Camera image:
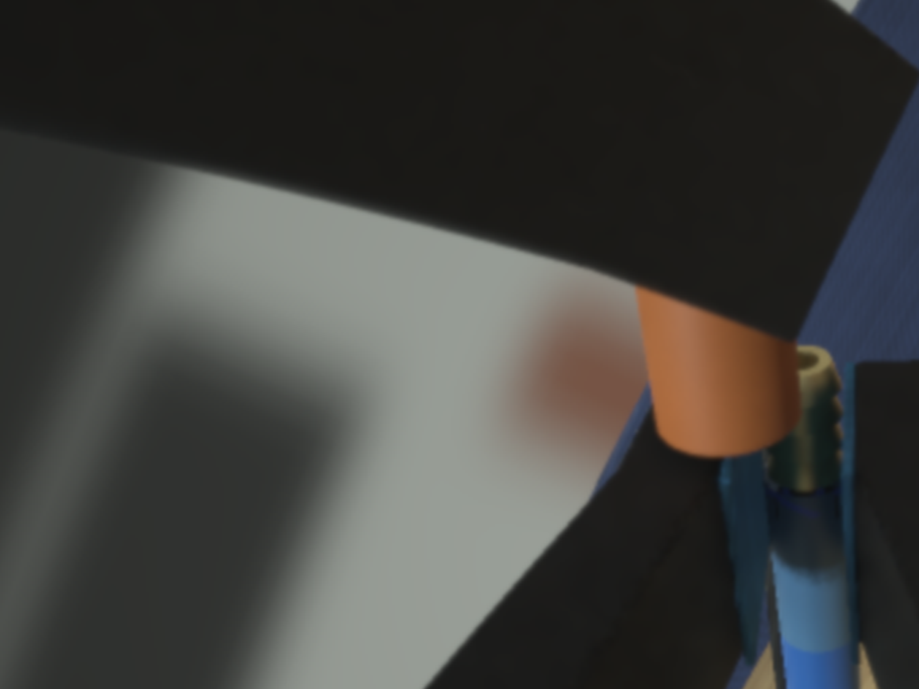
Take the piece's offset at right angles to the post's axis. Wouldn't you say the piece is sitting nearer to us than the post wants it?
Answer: Yes

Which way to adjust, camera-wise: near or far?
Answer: Far.

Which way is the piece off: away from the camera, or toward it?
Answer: toward

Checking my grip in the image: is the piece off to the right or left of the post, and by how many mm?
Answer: Left, 8 mm
